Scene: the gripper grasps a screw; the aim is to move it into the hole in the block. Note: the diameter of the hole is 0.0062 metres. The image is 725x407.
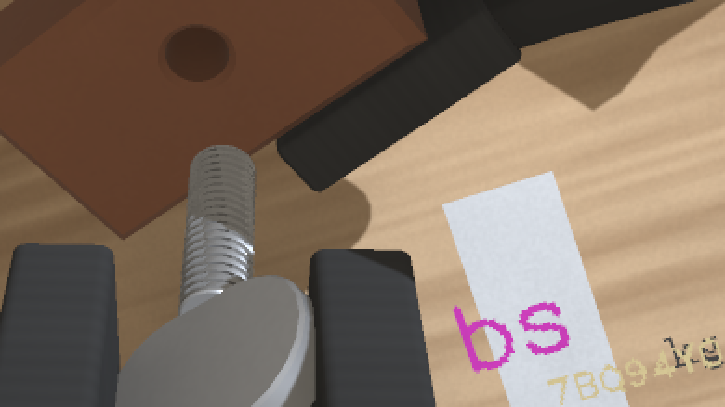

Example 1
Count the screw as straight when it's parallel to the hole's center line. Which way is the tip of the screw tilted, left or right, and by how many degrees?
Right, 2 degrees

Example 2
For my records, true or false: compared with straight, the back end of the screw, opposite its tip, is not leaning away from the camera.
False

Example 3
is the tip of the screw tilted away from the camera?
no

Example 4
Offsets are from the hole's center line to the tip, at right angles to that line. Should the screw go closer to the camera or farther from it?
Closer

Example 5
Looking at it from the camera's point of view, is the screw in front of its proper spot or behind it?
behind

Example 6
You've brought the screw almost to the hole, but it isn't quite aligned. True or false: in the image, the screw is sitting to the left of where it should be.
False

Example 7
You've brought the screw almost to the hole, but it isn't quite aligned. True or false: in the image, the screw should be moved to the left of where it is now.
True
